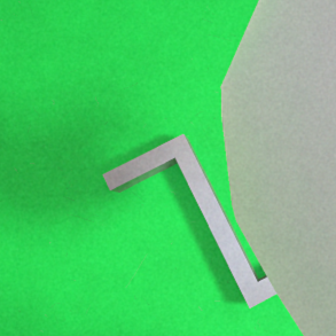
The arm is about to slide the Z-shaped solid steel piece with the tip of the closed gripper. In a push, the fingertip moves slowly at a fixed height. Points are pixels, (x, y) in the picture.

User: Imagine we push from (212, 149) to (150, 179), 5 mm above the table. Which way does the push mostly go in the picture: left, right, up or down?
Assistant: left

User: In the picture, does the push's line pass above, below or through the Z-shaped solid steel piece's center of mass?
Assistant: Above it

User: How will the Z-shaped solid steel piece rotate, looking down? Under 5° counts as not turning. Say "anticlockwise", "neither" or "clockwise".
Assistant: anticlockwise
